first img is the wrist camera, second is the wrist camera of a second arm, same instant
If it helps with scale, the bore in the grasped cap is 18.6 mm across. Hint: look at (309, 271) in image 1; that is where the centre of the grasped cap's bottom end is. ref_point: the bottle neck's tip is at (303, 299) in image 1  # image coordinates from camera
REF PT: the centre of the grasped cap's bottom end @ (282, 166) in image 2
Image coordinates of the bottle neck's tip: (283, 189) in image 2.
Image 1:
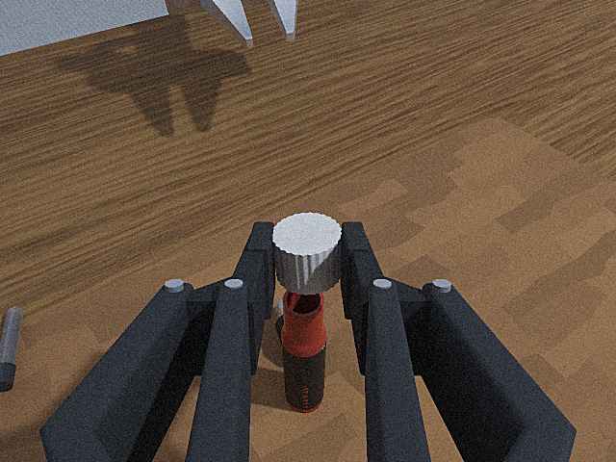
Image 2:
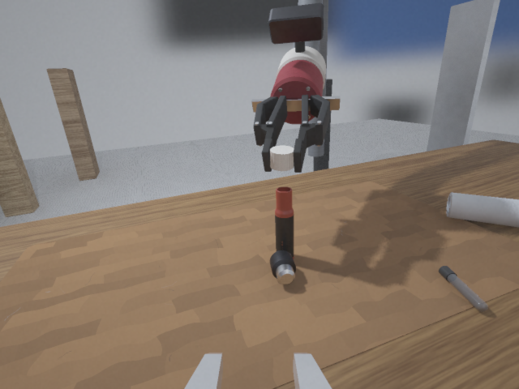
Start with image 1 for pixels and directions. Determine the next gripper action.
Tilt the grasped cap's back end 3 deg to the right and 8 deg nearer to the camera, pivoting on its leading end. Shift the grasped cap 0.22 cm to the left and 0.48 cm further from the camera. Then guide it straight on.
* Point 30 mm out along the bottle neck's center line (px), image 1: (302, 248)
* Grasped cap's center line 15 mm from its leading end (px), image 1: (307, 238)
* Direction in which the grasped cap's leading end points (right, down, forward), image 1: [0.05, 0.79, 0.60]
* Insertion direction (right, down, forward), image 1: [0.00, 0.71, 0.71]
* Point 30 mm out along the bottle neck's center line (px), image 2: (283, 160)
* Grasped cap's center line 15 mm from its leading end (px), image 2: (282, 152)
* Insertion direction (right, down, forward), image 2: [0.05, 0.93, 0.36]
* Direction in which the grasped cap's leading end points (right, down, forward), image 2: [0.03, 0.87, 0.49]
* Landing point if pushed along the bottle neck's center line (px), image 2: (282, 187)
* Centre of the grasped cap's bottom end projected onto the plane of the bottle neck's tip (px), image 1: (309, 309)
